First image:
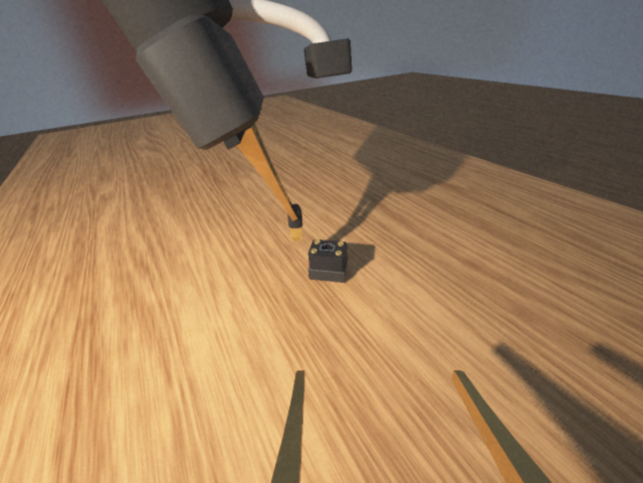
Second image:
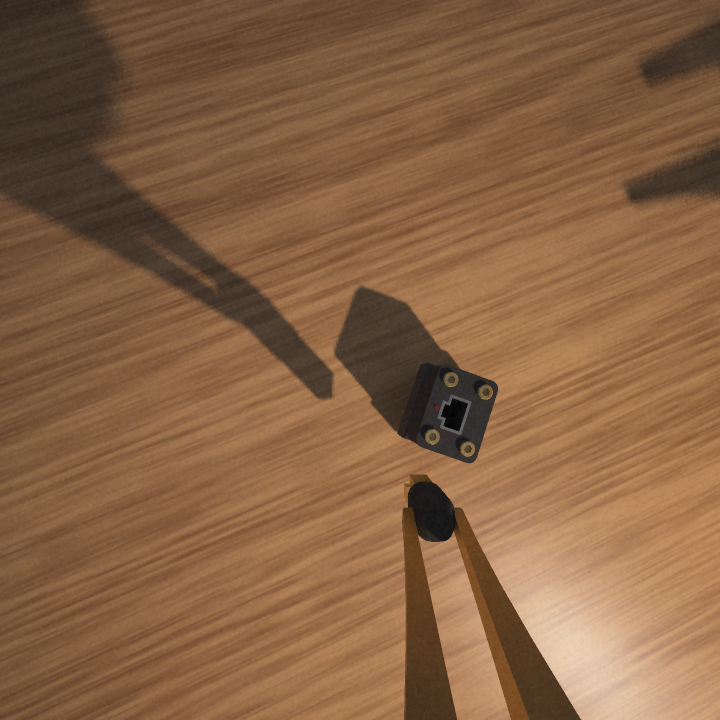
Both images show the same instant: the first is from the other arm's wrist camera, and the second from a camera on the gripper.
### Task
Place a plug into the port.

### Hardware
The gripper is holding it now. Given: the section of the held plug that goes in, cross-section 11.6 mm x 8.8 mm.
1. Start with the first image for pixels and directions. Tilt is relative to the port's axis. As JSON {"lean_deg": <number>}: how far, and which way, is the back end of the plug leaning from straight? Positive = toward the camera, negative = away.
{"lean_deg": -5}

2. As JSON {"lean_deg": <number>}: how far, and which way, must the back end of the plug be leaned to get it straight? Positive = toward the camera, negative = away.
{"lean_deg": 5}

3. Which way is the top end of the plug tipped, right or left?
It's tipped right.

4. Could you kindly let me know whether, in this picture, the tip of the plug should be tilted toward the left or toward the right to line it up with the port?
The tip should be tilted toward the right.

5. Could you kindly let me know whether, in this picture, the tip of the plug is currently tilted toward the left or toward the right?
The tip is tilted toward the left.

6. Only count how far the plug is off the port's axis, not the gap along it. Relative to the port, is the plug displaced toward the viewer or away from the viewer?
Away from the viewer

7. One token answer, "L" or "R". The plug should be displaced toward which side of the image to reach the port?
R

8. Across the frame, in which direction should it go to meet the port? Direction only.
right

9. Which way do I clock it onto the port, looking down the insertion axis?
Clockwise

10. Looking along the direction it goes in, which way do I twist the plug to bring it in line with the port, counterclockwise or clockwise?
Twist it 19° clockwise.
